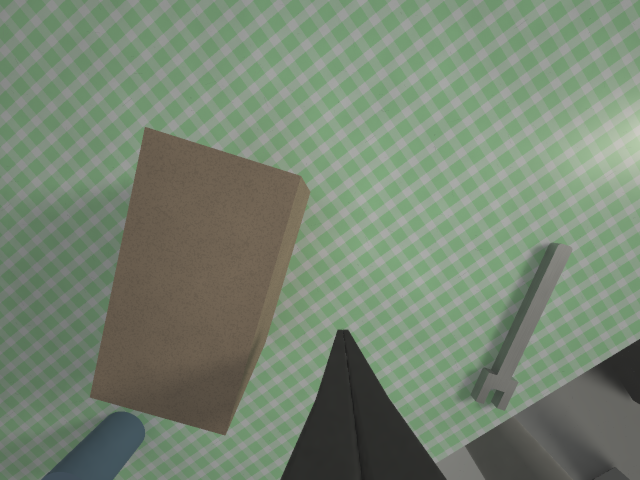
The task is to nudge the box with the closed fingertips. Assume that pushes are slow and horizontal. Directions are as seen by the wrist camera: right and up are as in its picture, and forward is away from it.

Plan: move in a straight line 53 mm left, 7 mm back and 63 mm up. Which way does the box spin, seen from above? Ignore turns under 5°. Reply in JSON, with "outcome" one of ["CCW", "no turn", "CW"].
{"outcome": "CCW"}

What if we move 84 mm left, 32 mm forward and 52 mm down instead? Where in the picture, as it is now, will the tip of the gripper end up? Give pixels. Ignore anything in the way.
(221, 390)

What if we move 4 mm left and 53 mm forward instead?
(330, 308)

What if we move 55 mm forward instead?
(335, 307)
